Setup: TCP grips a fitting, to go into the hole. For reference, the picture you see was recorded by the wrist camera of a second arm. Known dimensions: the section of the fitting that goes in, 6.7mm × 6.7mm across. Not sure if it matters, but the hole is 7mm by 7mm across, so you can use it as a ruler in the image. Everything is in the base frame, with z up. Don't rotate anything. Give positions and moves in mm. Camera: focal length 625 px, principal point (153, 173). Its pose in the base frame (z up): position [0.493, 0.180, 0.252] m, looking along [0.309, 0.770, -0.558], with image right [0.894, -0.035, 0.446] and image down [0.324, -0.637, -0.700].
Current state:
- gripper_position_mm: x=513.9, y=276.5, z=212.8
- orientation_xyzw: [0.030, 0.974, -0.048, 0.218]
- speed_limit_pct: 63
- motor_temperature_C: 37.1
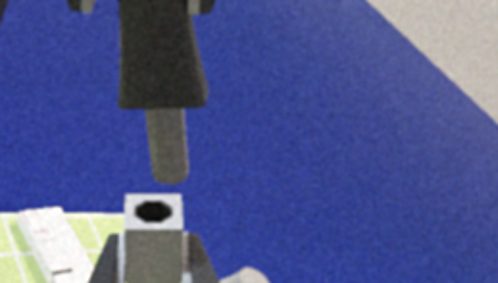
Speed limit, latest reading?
63%
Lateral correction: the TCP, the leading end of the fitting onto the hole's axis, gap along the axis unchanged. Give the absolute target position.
x=510.8, y=276.1, z=211.3
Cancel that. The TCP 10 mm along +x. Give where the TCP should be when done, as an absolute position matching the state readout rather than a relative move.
x=523.9, y=276.5, z=212.8
